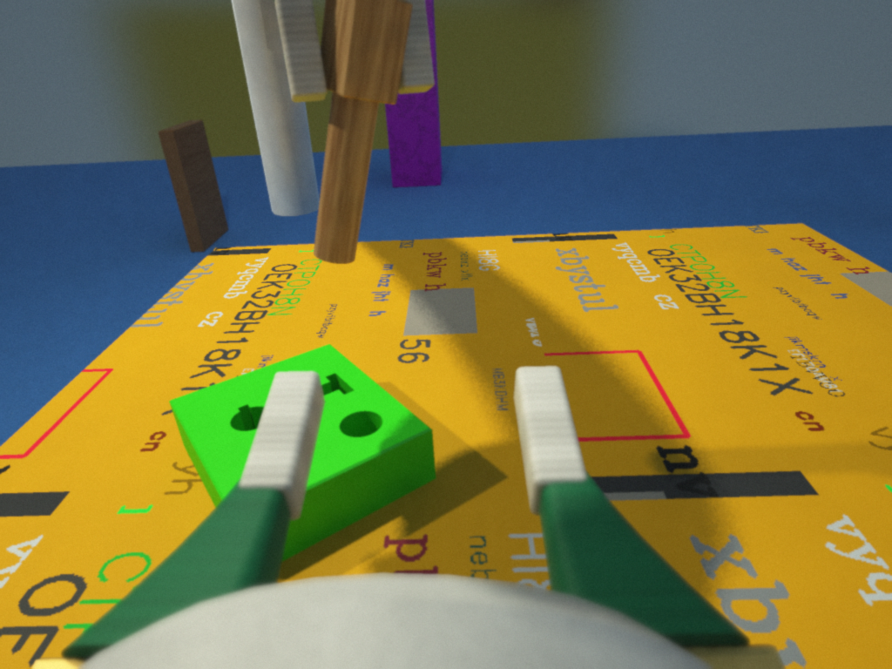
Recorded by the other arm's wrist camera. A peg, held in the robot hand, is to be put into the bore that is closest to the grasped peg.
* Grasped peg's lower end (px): [334, 255]
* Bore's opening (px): [361, 423]
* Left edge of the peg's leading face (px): [313, 253]
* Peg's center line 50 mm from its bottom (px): [356, 95]
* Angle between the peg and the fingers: 23 degrees
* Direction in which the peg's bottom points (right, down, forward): [-0.21, 0.87, 0.45]
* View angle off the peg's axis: 69 degrees
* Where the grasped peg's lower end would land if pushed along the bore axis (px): [359, 421]
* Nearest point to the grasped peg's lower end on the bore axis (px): [336, 256]

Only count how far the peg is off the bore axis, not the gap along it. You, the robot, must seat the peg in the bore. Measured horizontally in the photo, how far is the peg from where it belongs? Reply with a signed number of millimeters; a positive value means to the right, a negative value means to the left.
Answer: -0.7 mm

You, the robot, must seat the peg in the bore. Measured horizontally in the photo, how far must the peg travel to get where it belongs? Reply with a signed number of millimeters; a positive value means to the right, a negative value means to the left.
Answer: +0.7 mm

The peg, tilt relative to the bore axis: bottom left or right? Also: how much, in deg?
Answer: Left, 15 degrees

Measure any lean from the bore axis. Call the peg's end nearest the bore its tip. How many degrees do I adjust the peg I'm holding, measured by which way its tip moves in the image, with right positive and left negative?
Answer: 15°

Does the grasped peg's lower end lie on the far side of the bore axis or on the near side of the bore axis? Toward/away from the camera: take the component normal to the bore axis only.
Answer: Far side

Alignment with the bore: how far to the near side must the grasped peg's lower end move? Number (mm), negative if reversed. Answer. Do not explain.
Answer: +1.3
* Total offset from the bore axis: 1.5 mm
